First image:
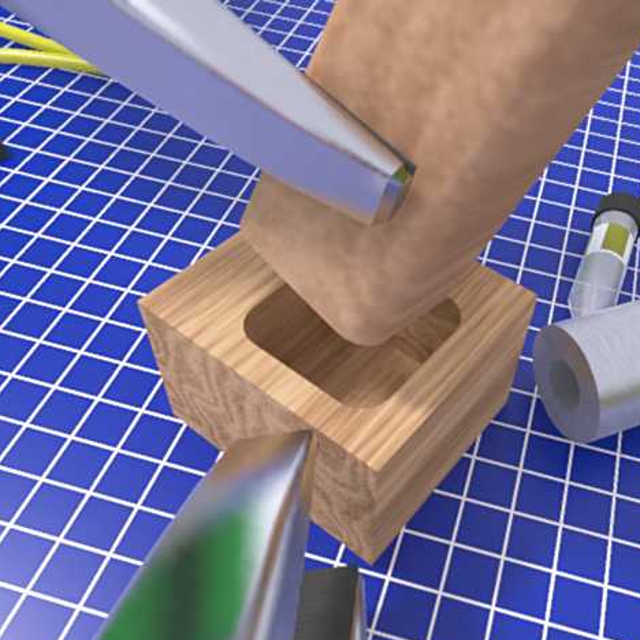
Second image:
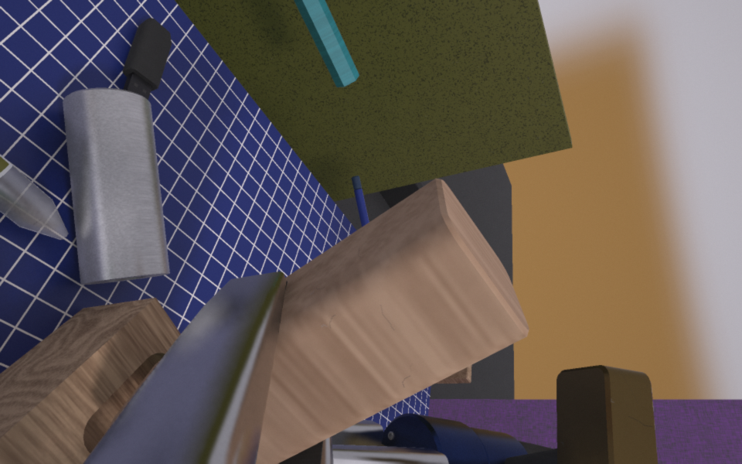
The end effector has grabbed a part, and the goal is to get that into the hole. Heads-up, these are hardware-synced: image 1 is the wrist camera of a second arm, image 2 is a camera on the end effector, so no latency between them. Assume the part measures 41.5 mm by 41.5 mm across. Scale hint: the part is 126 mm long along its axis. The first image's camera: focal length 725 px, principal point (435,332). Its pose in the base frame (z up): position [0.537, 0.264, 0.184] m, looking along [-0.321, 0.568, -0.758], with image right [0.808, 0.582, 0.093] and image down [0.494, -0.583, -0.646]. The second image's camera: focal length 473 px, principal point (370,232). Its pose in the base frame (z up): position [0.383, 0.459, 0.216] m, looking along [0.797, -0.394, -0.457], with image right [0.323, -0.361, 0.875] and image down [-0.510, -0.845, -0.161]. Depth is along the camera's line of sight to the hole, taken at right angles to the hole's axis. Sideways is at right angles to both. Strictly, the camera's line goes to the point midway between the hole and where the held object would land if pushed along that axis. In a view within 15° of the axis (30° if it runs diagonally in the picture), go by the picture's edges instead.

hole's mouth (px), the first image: (354,319)
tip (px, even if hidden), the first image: (350,259)
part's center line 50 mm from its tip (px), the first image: (458,81)
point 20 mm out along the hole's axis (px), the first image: (355,260)
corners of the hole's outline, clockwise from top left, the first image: (228,326), (344,236), (473,311), (367,421)
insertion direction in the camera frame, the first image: [-0.09, 0.65, 0.76]
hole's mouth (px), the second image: (153,425)
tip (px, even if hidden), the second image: (175,429)
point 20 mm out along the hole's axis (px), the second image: (189,426)
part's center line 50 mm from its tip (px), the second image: (279,368)
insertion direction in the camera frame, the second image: [-0.87, 0.16, 0.46]
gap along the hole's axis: 16.9 mm
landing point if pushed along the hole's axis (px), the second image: (144,428)
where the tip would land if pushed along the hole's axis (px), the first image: (350,308)
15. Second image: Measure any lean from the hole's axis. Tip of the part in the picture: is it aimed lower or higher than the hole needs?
lower
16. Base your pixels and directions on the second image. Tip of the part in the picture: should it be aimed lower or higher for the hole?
higher
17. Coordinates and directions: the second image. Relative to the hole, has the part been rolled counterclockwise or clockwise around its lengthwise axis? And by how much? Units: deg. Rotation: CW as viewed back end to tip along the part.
clockwise, 1 deg
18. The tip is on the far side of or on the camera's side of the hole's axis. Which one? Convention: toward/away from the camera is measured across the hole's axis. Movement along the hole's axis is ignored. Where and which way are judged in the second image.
camera's side
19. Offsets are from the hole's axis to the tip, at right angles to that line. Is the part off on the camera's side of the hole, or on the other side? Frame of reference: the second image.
the camera's side
